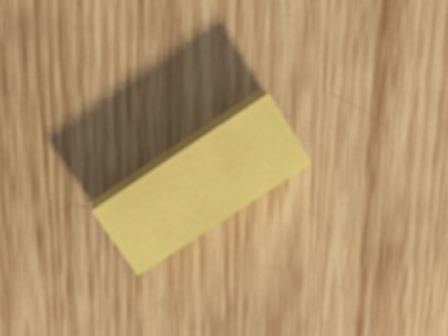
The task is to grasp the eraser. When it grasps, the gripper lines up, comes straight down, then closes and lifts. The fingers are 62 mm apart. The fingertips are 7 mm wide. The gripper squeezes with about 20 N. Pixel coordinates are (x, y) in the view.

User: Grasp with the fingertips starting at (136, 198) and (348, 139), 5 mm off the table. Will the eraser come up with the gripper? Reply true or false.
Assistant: false
